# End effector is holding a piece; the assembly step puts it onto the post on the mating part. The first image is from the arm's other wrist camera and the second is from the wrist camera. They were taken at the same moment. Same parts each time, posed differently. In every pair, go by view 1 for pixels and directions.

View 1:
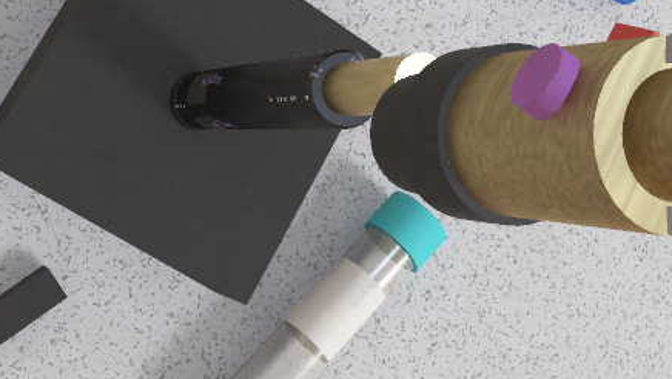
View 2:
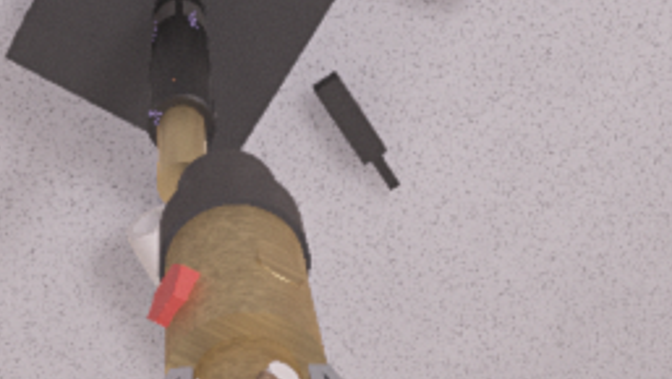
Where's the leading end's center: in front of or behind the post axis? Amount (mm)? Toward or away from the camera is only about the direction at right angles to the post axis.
In front, 1 mm

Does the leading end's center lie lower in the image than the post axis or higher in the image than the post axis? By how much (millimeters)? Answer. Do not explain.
Lower, 8 mm
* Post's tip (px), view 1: (422, 83)
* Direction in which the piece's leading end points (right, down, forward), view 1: [-0.40, 0.04, 0.91]
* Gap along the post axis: 2 mm

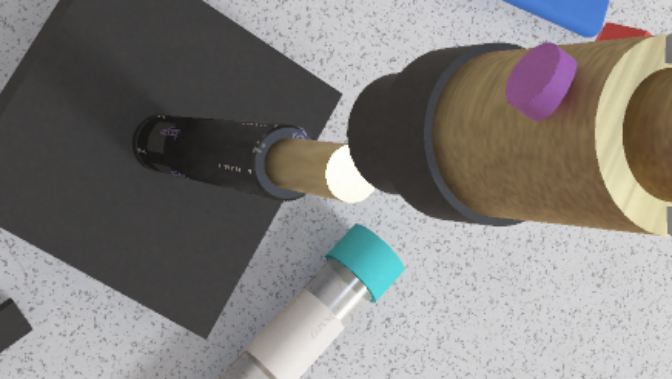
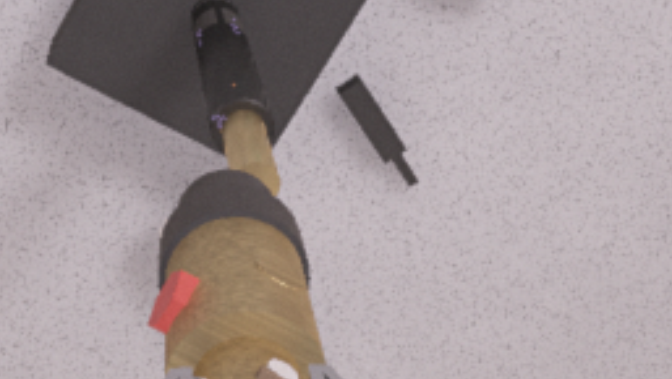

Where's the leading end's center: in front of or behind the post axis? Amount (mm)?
0 mm

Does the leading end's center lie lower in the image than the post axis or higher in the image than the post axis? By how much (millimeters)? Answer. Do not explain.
Higher, 7 mm
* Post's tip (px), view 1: (352, 173)
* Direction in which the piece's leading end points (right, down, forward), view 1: [-0.46, 0.04, 0.89]
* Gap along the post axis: 16 mm
